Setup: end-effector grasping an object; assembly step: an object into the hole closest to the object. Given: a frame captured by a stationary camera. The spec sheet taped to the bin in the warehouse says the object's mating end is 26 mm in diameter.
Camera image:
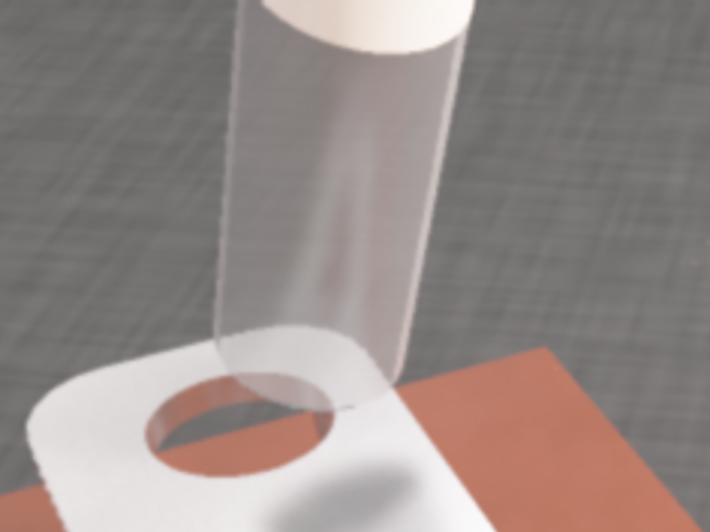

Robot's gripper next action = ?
Swing the object's back end 13° left and 16° to the far side, pivoting on its bottom. Shift the object 11.7 mm left and 4.4 mm to the far side. Then push it straight in.
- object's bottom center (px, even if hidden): (309, 347)
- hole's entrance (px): (240, 423)
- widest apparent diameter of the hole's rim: 192 px
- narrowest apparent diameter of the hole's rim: 102 px
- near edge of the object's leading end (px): (318, 409)
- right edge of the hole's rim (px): (334, 407)
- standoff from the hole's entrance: 13.4 mm
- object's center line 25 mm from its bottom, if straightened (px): (277, 183)
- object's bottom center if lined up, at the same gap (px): (221, 343)
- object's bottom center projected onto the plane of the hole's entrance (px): (325, 426)
